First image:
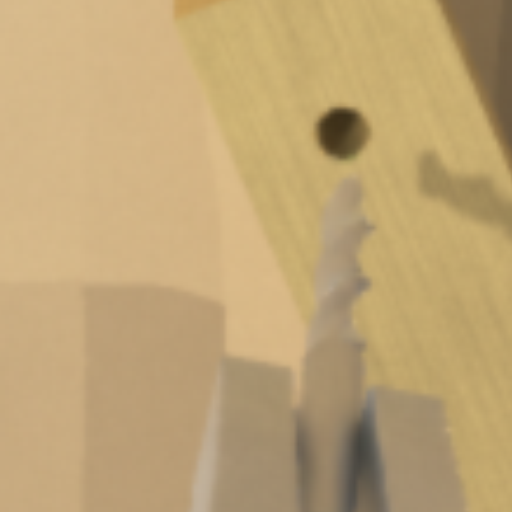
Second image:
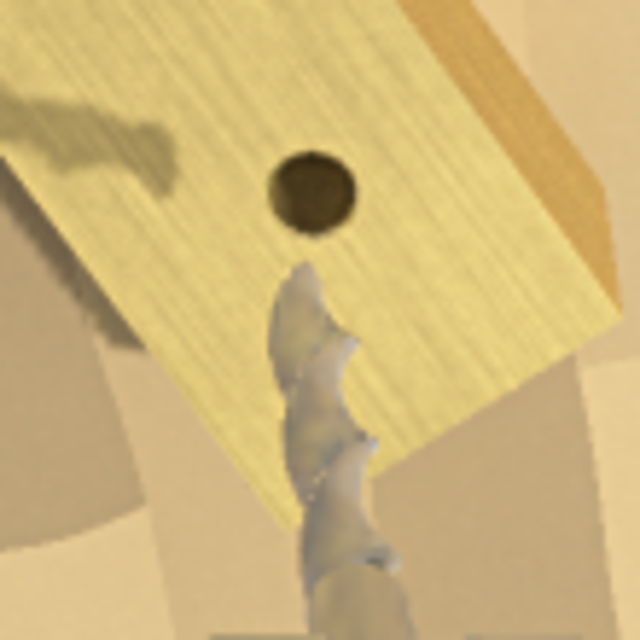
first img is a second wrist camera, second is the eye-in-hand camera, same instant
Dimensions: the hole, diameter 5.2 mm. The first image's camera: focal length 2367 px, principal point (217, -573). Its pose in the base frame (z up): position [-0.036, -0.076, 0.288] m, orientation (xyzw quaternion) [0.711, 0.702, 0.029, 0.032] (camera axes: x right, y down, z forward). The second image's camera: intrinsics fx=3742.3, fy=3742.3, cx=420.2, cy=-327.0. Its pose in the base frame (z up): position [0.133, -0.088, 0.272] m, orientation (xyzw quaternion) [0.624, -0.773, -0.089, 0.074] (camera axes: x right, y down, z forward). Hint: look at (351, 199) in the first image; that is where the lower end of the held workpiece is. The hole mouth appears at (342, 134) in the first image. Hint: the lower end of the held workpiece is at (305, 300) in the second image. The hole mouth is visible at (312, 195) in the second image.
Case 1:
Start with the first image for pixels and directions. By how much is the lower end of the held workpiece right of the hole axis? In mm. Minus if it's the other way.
0
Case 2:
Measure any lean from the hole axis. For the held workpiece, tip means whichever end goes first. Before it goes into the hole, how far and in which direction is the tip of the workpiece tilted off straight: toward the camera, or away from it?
3° away from the camera
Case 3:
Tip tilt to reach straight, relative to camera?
3° toward the camera.
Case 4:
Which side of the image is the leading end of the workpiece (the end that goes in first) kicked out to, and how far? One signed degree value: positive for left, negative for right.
-5°
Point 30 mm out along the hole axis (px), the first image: (359, 268)
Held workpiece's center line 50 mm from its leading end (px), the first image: (324, 460)
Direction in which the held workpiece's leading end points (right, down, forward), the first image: [0.09, -0.05, 0.99]
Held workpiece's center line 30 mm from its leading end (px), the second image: (349, 558)
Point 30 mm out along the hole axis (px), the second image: (297, 406)
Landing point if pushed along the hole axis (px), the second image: (312, 196)
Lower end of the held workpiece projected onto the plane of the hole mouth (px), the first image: (342, 133)
